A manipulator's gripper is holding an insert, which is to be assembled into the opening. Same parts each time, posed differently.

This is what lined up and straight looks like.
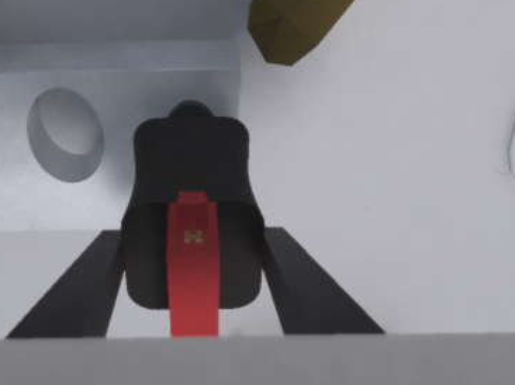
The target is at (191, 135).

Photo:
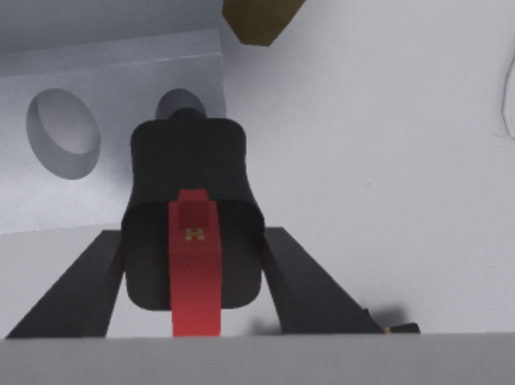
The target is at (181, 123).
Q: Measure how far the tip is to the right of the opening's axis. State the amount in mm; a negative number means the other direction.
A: +2
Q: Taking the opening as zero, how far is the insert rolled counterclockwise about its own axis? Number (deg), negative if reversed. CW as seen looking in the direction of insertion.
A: -6
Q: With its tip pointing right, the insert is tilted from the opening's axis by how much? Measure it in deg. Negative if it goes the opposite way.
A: -1

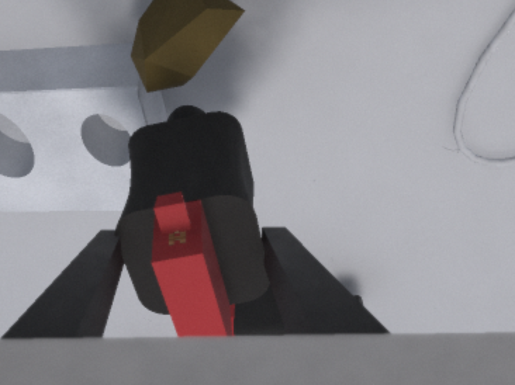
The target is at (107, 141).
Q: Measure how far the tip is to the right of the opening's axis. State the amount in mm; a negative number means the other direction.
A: +27
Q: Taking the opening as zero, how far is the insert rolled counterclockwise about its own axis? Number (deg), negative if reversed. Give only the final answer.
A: +5
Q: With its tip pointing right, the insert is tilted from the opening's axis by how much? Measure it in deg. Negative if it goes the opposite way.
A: -3

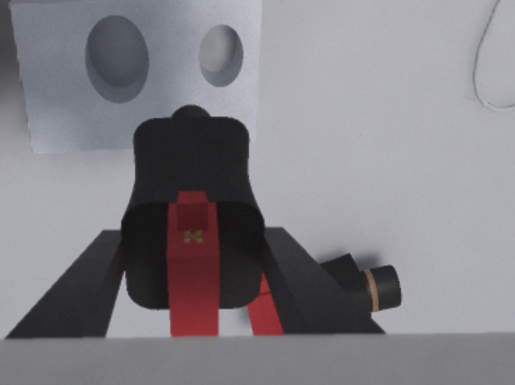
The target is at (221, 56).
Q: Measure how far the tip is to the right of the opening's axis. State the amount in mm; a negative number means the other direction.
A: -18
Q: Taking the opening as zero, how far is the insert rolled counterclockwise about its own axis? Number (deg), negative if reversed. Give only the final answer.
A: 0
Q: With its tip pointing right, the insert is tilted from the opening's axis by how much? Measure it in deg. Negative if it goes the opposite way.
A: +5

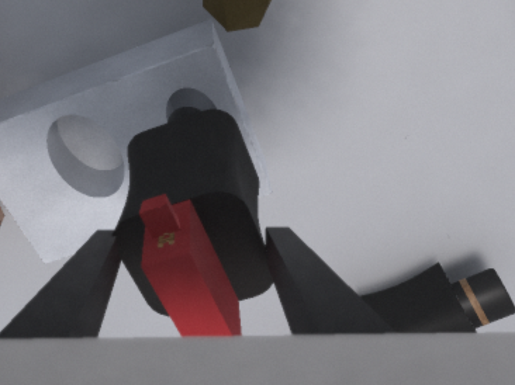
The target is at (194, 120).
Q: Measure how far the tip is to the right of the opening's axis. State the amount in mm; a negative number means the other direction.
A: 0
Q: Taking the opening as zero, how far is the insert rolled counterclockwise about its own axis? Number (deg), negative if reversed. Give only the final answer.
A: 0
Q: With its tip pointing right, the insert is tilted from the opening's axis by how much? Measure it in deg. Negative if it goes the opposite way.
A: 0

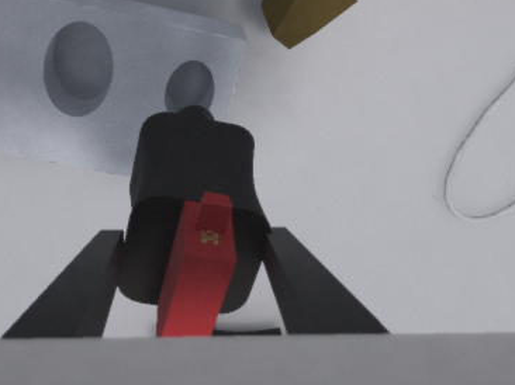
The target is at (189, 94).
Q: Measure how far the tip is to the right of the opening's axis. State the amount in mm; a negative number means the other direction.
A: 0
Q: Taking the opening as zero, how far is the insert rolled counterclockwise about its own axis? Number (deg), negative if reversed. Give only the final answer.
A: 0
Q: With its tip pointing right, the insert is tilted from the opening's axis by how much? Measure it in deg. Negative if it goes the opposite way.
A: 0

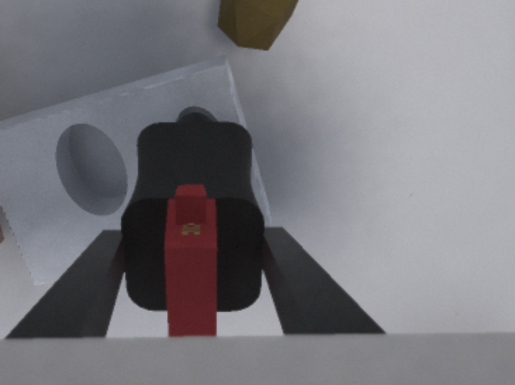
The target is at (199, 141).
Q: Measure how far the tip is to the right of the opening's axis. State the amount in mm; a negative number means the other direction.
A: -1
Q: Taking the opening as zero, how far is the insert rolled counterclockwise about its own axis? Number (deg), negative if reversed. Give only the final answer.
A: -17
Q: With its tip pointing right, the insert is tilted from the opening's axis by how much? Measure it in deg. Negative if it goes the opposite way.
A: -6

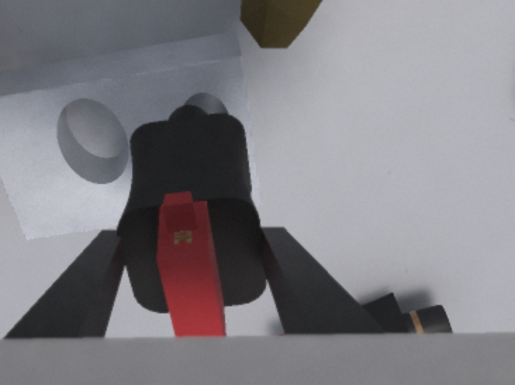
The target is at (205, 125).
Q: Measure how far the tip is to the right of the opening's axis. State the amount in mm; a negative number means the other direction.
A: -5
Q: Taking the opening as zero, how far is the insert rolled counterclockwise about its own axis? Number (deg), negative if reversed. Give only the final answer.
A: -1
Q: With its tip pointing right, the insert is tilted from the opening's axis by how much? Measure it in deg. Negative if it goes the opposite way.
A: 0
